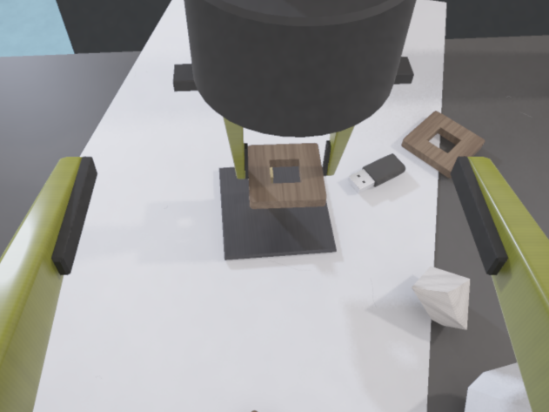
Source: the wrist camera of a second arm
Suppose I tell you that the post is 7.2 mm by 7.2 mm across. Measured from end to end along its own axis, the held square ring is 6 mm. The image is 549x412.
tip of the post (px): (266, 172)
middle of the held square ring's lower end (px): (284, 178)
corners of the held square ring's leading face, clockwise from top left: (247, 152), (316, 150), (326, 206), (249, 209)
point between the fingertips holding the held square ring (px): (285, 174)
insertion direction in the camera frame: [0.00, 0.59, 0.81]
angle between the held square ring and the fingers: 0°
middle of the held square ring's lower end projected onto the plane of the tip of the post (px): (283, 193)
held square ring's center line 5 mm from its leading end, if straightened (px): (285, 172)
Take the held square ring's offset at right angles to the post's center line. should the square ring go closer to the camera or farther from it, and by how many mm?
farther from the camera, 14.0 mm
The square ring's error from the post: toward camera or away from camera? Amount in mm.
Toward camera, 14.0 mm.
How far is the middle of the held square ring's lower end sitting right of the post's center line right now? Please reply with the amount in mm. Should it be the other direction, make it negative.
10.5
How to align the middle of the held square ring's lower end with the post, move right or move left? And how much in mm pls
10.5 mm left
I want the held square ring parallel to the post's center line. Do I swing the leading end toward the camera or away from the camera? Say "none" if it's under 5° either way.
none
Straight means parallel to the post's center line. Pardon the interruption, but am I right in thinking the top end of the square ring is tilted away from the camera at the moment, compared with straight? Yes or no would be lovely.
Yes
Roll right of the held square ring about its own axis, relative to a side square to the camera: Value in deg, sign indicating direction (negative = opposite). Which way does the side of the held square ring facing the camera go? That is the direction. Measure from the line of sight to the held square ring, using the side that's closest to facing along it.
8
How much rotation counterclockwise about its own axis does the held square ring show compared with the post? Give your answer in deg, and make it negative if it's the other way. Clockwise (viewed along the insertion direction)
-3
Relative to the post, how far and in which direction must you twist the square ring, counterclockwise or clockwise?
Twist it 3° counterclockwise.
